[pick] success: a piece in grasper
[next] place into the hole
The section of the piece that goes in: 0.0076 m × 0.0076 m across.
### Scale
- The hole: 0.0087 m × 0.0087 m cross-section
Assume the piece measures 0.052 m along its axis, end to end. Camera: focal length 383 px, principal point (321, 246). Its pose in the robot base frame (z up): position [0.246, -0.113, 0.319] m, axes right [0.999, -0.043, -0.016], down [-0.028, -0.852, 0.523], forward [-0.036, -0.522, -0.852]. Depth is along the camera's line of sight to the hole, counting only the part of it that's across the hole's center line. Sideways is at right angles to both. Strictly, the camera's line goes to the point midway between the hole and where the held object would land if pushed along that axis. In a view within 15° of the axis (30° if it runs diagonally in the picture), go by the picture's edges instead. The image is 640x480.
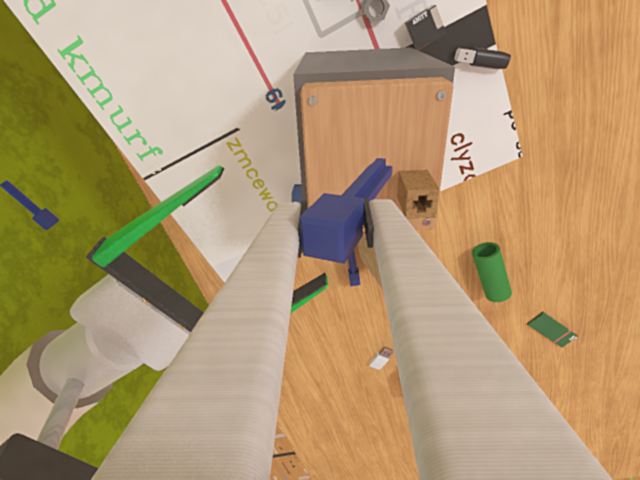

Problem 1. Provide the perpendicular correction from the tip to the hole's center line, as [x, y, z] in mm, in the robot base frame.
[24.3, -32.0, 0.0]

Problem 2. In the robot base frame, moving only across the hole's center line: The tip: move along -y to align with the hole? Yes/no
Yes

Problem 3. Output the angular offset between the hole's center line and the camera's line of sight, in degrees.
29

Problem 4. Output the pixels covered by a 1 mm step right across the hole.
2.3

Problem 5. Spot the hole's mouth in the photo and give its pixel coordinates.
(422, 204)

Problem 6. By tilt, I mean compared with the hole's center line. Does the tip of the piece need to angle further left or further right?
Further left

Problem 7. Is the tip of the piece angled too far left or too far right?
Too far right

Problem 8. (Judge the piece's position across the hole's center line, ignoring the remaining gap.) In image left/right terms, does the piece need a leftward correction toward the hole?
No

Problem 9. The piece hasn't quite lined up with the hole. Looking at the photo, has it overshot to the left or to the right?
It has overshot to the left.

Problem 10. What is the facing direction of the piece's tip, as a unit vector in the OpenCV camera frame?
[0.39, -0.48, 0.78]

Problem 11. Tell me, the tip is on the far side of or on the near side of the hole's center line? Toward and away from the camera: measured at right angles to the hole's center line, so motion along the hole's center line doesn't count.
Near side

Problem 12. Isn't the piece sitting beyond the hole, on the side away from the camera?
No

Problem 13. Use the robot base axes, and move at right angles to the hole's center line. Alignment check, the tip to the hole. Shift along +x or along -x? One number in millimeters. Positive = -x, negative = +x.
-24

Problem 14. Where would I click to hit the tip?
(381, 168)

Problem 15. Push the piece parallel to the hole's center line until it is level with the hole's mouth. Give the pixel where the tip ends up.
(370, 136)

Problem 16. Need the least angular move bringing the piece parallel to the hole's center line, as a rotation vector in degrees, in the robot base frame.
[1, 22, 0]
